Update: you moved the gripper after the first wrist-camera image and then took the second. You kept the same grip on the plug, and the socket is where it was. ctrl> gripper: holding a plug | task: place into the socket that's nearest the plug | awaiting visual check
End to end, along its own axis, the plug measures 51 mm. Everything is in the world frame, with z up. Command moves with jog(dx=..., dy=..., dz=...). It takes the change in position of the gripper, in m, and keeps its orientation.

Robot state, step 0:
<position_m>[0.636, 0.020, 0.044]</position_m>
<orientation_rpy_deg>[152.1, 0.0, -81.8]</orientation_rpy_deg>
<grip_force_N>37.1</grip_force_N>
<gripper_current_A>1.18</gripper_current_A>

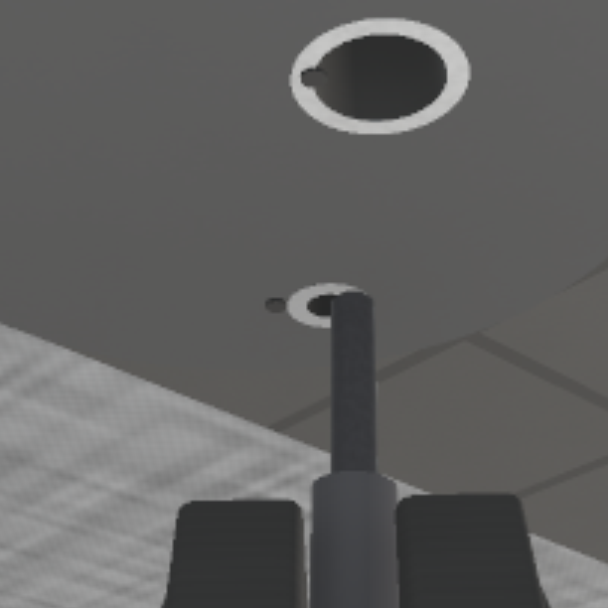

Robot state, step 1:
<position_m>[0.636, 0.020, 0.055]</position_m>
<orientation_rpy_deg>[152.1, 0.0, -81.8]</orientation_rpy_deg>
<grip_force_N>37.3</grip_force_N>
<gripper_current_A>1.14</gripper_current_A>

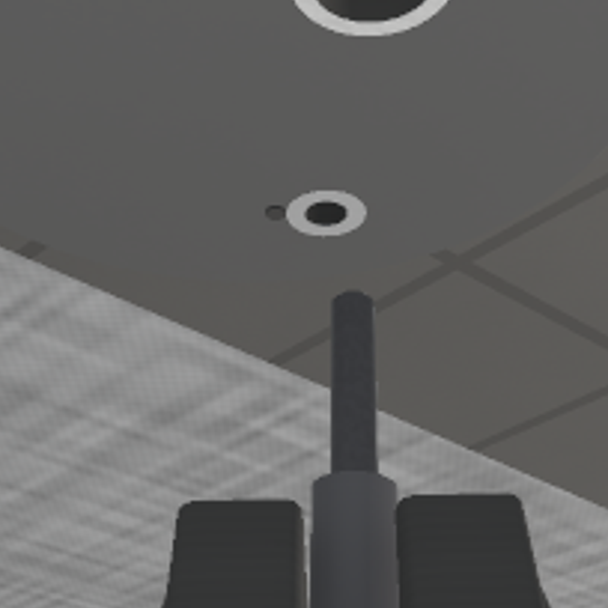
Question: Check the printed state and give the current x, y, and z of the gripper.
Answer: [0.636, 0.020, 0.055]
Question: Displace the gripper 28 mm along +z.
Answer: jog(dx=0.000, dy=0.000, dz=0.028)
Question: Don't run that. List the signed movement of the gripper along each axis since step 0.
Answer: [0.000, 0.000, 0.011]
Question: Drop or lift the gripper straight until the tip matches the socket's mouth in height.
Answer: jog(dx=0.000, dy=0.000, dz=-0.011)
